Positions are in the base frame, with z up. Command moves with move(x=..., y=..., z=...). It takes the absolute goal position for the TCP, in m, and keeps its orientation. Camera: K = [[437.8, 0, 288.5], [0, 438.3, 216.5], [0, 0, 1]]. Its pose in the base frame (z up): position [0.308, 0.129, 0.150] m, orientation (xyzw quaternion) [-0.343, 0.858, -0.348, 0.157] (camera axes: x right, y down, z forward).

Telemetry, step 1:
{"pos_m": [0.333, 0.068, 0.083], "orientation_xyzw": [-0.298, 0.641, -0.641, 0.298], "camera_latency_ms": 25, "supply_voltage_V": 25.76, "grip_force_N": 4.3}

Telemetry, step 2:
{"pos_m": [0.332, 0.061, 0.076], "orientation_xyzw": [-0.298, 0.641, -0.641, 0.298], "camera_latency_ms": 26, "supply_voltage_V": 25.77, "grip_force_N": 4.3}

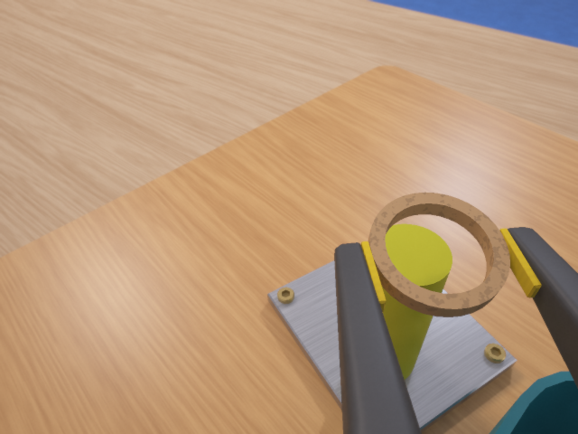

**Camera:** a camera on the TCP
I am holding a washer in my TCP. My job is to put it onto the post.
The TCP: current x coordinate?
0.332
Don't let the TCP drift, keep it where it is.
move(x=0.332, y=0.061, z=0.076)
